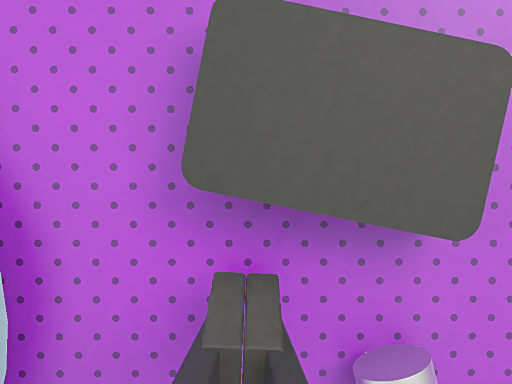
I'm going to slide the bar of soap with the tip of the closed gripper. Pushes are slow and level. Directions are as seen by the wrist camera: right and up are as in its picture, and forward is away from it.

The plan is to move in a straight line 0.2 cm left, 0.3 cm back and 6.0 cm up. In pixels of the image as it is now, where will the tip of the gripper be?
(237, 102)

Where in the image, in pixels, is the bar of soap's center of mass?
(339, 122)

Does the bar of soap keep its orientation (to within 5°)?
No
